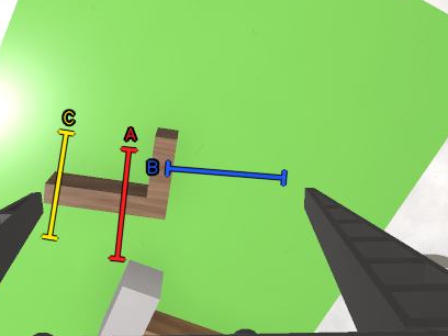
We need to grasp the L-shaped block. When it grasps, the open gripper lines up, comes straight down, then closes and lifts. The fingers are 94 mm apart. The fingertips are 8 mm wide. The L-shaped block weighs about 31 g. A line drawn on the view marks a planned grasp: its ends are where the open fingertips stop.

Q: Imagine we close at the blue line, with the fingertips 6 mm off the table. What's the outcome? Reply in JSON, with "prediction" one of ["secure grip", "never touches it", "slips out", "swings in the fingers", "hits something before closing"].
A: {"prediction": "hits something before closing"}
